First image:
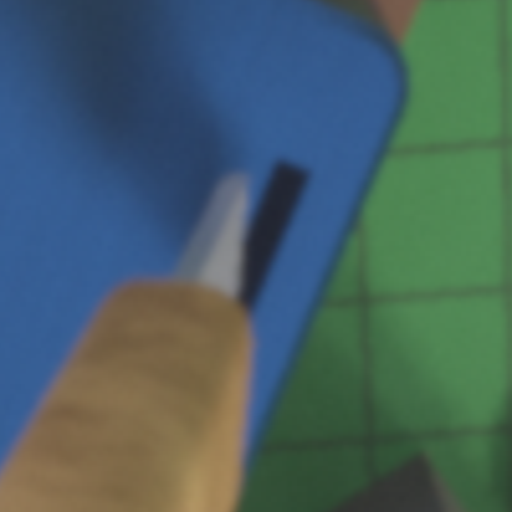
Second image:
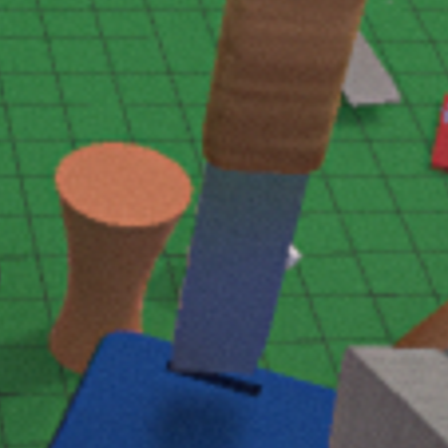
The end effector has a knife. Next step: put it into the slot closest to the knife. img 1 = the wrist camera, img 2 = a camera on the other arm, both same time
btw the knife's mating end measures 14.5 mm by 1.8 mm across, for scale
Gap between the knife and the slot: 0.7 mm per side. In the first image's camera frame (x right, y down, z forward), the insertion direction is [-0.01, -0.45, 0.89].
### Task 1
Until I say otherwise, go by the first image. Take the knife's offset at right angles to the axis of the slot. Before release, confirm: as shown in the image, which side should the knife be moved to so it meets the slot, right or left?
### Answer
Right

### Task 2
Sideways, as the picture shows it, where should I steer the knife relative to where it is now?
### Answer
Further right

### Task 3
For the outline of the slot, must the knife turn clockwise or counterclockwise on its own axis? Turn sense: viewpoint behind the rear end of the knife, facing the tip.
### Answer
clockwise

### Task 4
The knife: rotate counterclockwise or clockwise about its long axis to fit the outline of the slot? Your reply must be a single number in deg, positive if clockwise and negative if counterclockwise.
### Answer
17

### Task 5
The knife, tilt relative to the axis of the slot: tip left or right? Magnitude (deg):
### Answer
8° right

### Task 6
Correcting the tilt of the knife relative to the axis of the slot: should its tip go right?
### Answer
no

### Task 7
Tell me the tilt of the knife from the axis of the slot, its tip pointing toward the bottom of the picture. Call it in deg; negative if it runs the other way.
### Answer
3

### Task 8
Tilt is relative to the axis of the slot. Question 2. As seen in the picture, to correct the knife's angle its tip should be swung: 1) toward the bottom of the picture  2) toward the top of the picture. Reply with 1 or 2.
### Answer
2

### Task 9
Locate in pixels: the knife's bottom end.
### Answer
[234, 255]

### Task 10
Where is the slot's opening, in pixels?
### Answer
[256, 255]

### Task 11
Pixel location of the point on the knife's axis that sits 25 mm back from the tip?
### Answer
[203, 325]

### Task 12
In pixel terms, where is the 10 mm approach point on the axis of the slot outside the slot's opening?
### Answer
[263, 288]

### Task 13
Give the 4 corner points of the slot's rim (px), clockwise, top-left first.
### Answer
[276, 157], [313, 171], [236, 351], [200, 337]

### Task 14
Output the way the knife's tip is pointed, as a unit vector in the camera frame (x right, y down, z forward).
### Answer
[0.13, -0.40, 0.90]

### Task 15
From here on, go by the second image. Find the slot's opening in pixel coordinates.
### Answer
[213, 378]

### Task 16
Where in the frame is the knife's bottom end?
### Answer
[212, 369]

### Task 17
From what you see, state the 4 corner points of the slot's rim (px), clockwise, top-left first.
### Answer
[168, 358], [262, 385], [258, 398], [163, 370]

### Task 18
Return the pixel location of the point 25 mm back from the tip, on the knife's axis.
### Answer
[236, 263]

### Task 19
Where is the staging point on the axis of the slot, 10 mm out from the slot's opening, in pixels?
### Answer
[224, 332]

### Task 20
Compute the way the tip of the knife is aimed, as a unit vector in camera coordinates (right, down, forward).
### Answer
[-0.02, 0.58, 0.81]

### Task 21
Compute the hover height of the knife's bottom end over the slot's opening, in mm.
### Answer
4

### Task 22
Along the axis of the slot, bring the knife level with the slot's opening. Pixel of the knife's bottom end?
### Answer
[208, 386]

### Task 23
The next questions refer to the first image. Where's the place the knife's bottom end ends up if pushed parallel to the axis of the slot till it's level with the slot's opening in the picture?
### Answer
[232, 244]

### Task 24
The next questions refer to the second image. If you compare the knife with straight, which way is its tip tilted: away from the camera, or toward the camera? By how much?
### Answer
Away from the camera, 9 degrees

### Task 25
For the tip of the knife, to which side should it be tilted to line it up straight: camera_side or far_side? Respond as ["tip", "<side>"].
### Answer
["tip", "camera_side"]
